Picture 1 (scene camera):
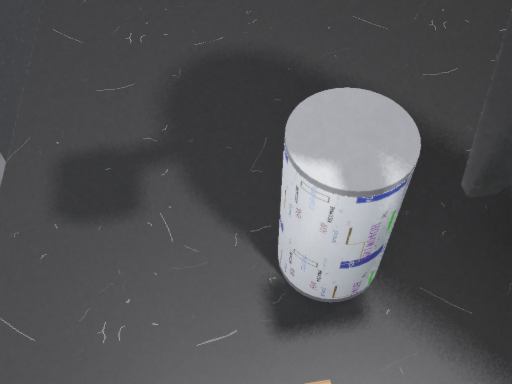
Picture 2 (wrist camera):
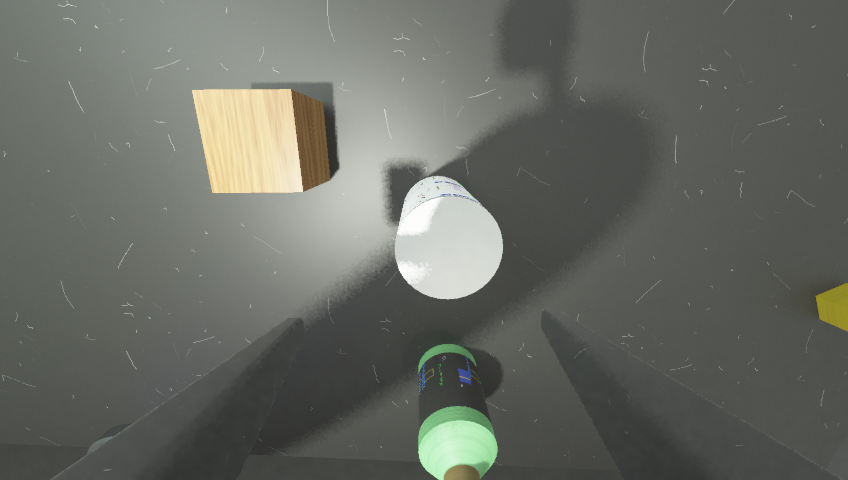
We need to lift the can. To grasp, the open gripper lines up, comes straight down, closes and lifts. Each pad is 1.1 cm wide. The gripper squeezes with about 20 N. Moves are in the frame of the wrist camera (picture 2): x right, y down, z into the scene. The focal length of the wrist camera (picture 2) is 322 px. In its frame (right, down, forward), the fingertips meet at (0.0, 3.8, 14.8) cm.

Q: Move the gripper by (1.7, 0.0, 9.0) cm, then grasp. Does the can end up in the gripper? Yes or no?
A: No

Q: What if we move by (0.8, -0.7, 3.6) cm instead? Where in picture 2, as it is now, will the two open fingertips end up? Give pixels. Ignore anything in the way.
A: (341, 296) and (533, 290)

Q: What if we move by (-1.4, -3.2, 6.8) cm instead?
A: (320, 251) and (483, 246)
